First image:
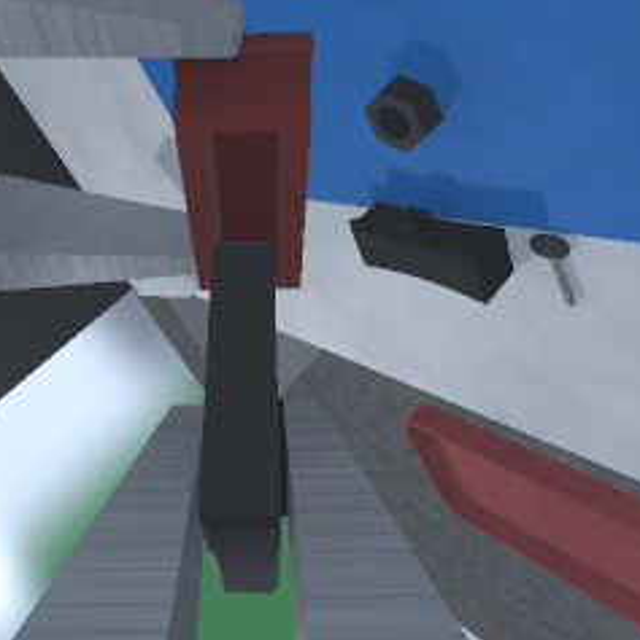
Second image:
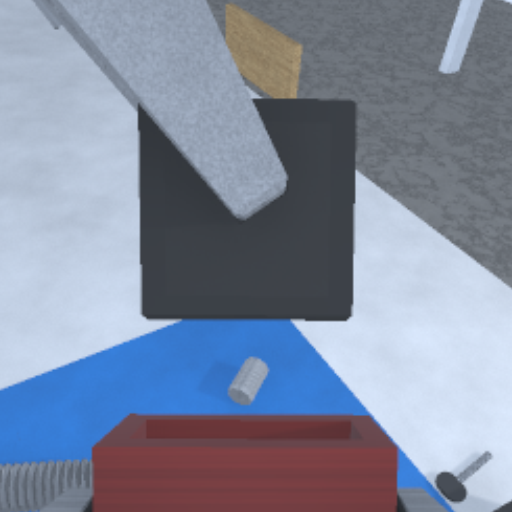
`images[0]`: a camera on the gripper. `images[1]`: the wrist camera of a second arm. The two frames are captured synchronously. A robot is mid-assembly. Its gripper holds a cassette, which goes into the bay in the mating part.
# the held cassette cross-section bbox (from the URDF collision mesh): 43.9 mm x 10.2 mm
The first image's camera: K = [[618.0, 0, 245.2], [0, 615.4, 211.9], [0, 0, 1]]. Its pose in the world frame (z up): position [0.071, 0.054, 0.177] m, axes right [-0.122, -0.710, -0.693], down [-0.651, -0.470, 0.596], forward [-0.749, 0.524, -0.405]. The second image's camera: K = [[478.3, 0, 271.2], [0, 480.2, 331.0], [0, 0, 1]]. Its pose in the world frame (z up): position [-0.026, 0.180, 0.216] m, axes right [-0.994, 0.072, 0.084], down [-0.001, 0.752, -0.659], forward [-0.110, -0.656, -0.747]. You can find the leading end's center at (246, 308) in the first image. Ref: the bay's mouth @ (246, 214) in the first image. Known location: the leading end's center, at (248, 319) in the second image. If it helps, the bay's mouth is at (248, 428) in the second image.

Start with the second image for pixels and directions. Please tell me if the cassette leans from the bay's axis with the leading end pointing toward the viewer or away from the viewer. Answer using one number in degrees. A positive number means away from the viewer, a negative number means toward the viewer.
0
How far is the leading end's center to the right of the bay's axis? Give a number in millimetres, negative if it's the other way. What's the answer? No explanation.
-0.2
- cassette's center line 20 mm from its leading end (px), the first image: (246, 405)
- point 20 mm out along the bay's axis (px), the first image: (246, 289)
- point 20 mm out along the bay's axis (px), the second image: (248, 339)
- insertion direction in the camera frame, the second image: [-0.01, 1.00, 0.07]
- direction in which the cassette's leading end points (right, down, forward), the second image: [-0.01, 1.00, 0.08]
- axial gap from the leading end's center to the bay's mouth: 24.4 mm
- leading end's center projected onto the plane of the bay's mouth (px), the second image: (247, 428)
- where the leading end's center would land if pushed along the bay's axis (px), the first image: (246, 214)
